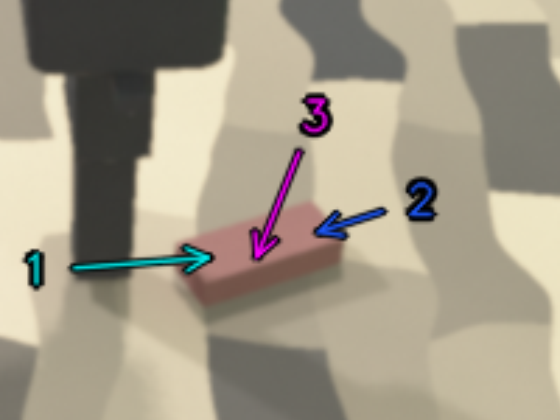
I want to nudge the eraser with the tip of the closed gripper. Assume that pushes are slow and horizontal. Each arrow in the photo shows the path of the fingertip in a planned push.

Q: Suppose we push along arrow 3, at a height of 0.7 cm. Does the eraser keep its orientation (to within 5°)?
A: No.
